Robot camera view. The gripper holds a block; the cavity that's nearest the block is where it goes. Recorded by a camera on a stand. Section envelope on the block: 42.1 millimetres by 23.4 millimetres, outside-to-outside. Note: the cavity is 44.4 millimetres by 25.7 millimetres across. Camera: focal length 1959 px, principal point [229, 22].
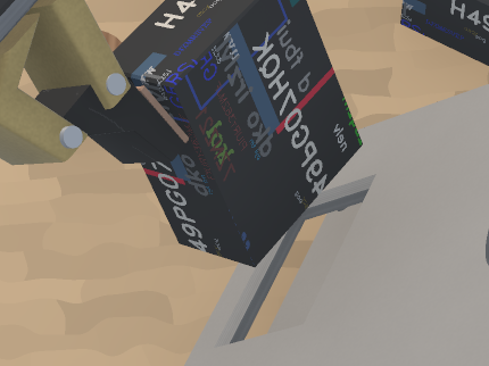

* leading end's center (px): [272, 195]
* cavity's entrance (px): [296, 259]
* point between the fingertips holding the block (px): [220, 69]
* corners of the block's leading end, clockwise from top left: [288, 129], [360, 147], [255, 267], [183, 244]
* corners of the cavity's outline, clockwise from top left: [292, 206], [367, 181], [300, 319], [222, 340]
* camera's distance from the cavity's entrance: 46.6 cm
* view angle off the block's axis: 52.5°
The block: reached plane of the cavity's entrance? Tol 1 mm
no
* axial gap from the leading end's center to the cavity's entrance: 19 mm
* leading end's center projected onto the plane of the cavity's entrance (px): [324, 252]
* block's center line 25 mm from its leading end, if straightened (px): [203, 119]
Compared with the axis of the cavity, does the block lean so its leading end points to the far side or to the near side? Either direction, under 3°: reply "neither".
far side
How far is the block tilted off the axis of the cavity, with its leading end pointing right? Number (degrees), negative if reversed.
-14.7
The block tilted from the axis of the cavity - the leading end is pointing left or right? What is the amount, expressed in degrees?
14.7° left
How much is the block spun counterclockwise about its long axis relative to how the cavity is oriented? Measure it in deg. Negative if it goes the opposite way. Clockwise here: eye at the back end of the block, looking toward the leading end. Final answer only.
-14.7
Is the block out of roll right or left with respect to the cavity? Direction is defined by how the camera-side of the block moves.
left
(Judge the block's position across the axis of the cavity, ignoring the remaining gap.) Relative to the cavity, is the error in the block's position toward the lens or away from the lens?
Toward the lens
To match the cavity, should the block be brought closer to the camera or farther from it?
Farther
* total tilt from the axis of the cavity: 21.3°
